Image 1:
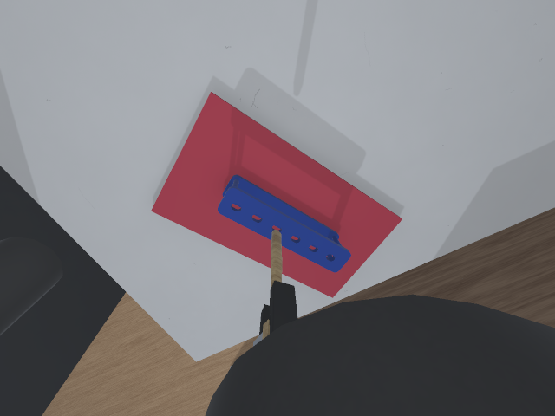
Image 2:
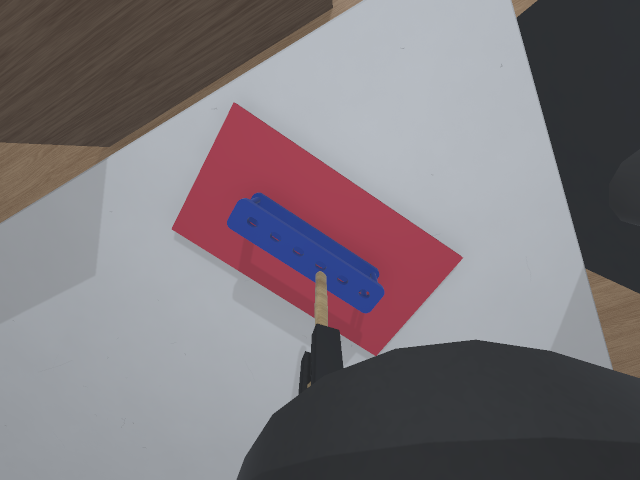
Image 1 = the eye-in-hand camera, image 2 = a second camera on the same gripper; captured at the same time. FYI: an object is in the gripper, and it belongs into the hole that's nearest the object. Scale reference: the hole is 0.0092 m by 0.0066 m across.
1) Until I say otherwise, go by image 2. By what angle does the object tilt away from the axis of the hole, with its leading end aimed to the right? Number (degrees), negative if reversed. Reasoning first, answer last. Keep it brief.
Leading end at (321, 273)
50 mm back along its center line: (321, 313)
If it were straight, that would be at (313, 308)
The difference has a component of 8.6 px to the right
At about 1.78 px/mm, that's 8.6 / 1.78 = 4.8 mm
Its back end leans asin(4.8 / 50) = 6° that way, so its leading end points to the left
Answer: -6
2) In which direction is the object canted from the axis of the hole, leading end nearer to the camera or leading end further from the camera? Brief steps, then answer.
If it were straight, the object would be seen about 24° from end-on
It's seen about 27° from end-on
Its back end leans 27 - 24 = 3° further from the camera, so its leading end points nearer to the camera
Answer: Nearer
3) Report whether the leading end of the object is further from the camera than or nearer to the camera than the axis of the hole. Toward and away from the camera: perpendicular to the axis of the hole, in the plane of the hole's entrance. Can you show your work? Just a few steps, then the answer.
Image 2: leading end at (321, 273), hole at (320, 266)
Image 1: leading end at (276, 231), hole at (276, 229)
Let g be the gap along the axis, d the offset away from image 2's camera, and s the offset to the right in image 2
s ≈ 1.5 mm
In image 2 it looks 5.3 mm out along the axis: 0.38 g + 0.93 d - 0.01 s = 5.3
In image 1 it looks 2.2 mm out along the axis: 0.48 g - 0.82 d - 0.31 s = 2.2
Solving: g = 9.0 mm, d = 2.0 mm
Answer: Further
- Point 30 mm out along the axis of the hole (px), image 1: (280, 247)
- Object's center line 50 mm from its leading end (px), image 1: (276, 265)
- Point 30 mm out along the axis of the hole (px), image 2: (316, 282)
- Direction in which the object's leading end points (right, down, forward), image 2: [0.00, -0.34, 0.94]
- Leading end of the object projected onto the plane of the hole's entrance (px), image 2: (322, 268)
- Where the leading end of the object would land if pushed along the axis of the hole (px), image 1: (275, 226)
